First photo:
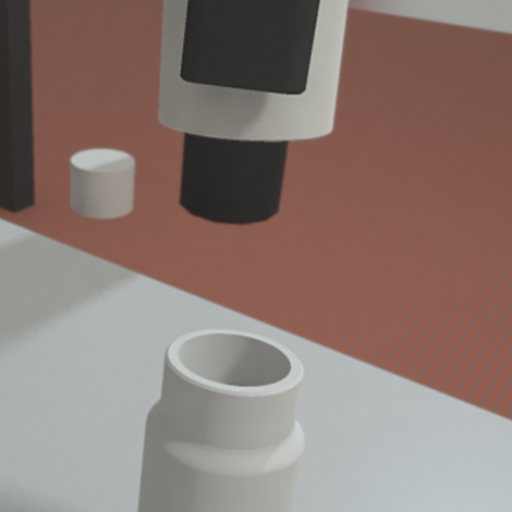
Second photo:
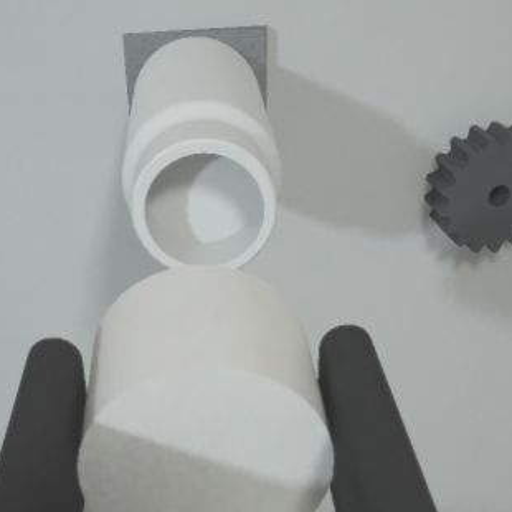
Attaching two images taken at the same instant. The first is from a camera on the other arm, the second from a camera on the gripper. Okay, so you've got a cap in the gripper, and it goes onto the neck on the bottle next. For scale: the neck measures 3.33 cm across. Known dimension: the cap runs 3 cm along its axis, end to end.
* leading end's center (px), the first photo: [244, 123]
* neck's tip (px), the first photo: [234, 358]
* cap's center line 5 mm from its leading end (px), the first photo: [246, 100]
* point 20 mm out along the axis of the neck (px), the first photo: [244, 281]
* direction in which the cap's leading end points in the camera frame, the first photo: [-0.04, 0.94, 0.35]
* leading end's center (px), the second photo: [201, 360]
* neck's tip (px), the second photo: [204, 212]
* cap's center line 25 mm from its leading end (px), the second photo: [205, 452]
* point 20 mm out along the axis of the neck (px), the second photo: [207, 249]
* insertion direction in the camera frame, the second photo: [-0.06, -0.56, 0.83]
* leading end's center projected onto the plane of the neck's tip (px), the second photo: [195, 231]
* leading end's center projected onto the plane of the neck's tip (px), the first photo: [216, 351]

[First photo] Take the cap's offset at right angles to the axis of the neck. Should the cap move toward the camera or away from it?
toward

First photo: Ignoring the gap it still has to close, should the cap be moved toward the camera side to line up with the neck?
Yes

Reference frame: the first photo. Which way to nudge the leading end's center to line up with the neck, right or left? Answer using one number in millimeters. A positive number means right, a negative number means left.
4.5

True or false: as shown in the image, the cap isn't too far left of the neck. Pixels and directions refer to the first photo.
False

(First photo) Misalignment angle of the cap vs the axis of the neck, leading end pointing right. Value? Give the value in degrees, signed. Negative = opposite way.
2.2
